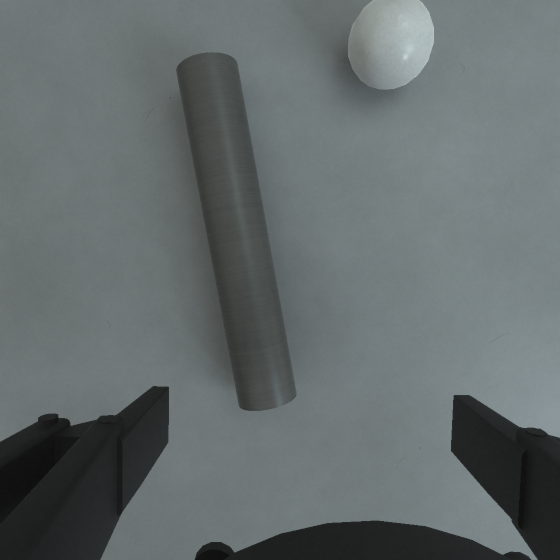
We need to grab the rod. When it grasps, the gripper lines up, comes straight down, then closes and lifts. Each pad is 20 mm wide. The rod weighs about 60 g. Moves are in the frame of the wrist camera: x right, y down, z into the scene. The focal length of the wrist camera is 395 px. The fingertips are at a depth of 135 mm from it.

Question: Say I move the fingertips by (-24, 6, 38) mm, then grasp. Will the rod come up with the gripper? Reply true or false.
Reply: true

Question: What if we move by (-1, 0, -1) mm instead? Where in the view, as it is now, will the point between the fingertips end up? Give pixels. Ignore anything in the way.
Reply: (307, 420)

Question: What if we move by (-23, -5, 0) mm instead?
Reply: (241, 403)

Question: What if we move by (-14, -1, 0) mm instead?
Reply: (268, 416)

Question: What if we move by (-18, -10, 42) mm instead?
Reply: (263, 363)

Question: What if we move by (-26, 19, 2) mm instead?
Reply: (235, 471)
